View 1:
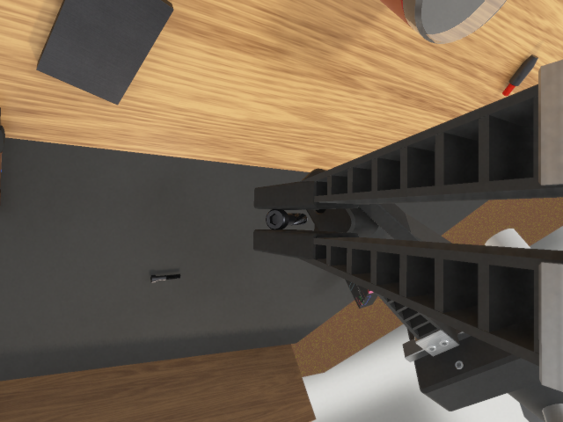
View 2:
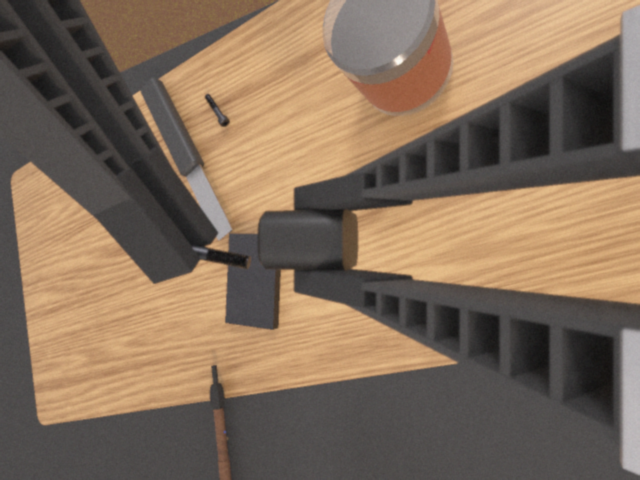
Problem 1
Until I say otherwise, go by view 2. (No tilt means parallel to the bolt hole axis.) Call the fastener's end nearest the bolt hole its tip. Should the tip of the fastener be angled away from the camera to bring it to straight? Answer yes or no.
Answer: no
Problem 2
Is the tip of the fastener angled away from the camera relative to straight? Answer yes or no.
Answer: yes
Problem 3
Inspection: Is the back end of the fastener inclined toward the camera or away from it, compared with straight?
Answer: The back end is inclined 10° toward the camera.
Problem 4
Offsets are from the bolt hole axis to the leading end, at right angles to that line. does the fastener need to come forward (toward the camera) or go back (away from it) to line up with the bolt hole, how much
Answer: back, 2.8 mm
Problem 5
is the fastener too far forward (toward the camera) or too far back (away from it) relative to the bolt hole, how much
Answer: too far forward, 2.8 mm
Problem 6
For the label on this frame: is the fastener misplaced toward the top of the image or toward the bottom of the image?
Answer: Bottom
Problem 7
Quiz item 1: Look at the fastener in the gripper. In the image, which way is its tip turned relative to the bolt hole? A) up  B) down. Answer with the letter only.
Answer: B
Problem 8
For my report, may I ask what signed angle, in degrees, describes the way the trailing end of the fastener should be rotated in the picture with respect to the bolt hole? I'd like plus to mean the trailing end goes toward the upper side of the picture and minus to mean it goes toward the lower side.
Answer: -11°
